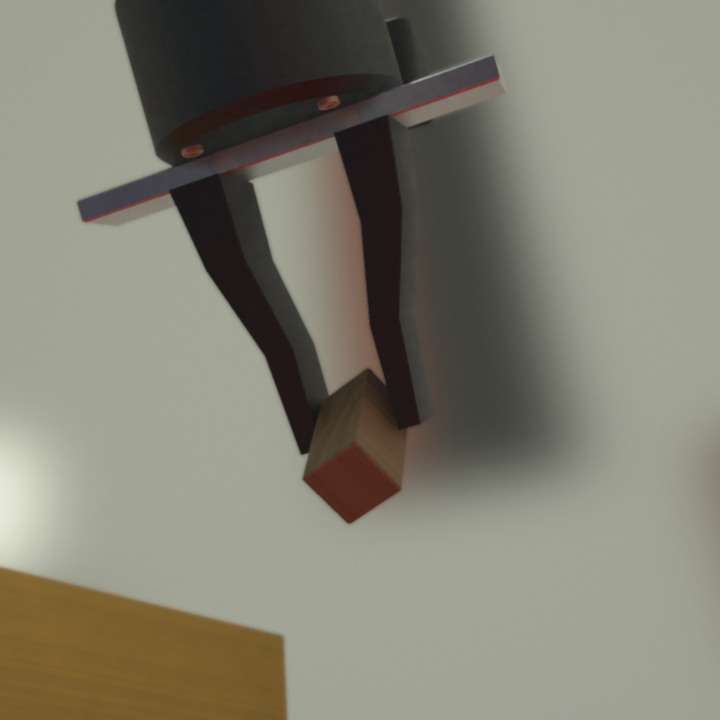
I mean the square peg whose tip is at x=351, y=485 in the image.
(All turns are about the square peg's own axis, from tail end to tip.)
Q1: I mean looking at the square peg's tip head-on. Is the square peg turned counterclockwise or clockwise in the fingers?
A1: Counterclockwise
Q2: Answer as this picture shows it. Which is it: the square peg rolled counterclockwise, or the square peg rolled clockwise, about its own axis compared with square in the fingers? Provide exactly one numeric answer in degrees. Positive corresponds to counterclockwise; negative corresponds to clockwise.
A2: 21
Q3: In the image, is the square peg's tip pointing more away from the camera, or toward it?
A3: Toward
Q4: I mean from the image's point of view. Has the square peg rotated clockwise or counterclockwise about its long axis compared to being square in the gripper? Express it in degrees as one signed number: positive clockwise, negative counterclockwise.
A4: -21
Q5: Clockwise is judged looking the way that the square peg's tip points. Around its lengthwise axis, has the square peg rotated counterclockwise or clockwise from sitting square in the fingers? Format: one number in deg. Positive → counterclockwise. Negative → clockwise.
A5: -21
